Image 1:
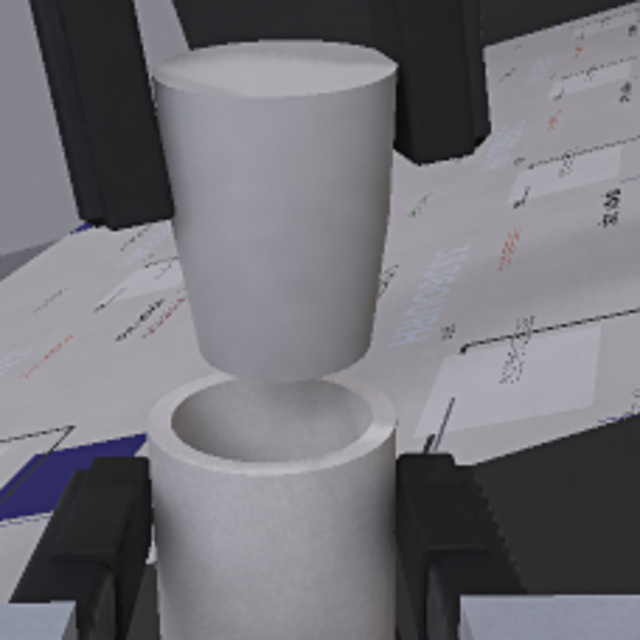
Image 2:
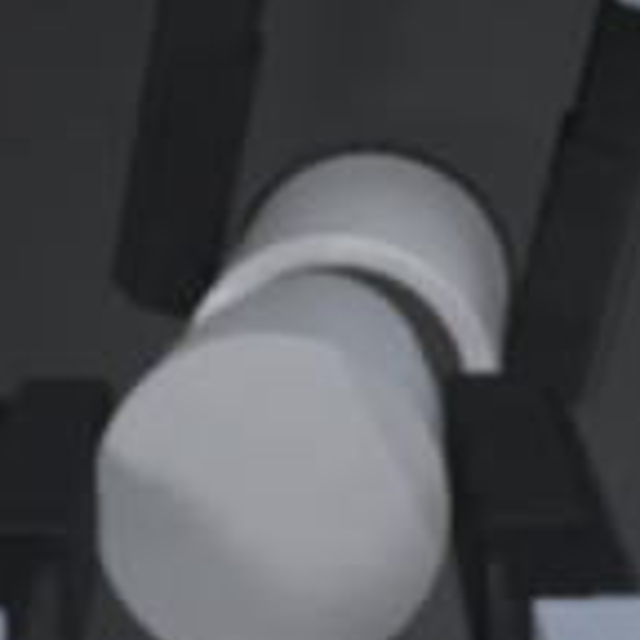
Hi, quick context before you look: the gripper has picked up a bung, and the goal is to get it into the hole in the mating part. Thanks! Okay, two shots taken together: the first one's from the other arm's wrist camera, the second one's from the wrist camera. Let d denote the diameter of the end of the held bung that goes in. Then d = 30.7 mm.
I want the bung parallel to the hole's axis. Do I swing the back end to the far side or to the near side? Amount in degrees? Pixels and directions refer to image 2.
5° to the far side
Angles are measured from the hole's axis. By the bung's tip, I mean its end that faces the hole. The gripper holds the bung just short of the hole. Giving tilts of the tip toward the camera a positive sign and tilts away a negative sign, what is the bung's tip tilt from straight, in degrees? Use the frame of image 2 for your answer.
-5°
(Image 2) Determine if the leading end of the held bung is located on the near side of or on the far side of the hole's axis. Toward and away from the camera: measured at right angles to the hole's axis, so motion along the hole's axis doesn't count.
near side
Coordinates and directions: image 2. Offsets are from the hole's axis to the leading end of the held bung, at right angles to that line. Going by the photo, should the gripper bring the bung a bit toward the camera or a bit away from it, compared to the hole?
A bit away from the camera, 6 mm.
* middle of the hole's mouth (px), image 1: (272, 415)
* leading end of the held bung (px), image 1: (285, 340)
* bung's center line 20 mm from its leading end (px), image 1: (280, 212)
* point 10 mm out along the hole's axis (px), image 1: (270, 355)
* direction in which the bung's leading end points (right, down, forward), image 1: [0.02, 0.92, 0.40]
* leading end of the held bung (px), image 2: (313, 382)
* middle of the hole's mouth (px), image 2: (337, 388)
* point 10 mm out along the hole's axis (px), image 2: (327, 419)
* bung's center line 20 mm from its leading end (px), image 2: (294, 437)
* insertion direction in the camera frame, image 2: [0.09, -0.18, 0.98]
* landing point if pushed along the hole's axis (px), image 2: (329, 339)
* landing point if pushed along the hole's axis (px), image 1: (287, 431)
